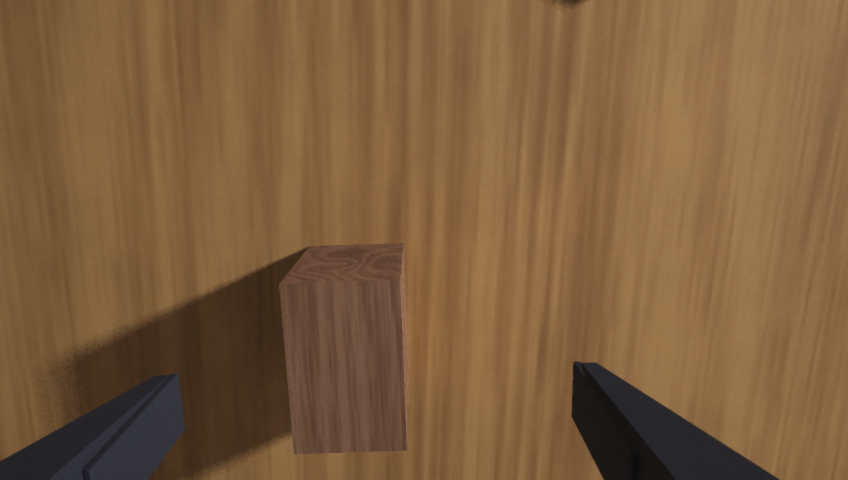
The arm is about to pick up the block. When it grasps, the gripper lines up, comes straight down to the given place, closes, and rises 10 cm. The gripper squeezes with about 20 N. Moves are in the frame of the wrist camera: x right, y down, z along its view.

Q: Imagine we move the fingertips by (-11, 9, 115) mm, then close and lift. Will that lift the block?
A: Yes.
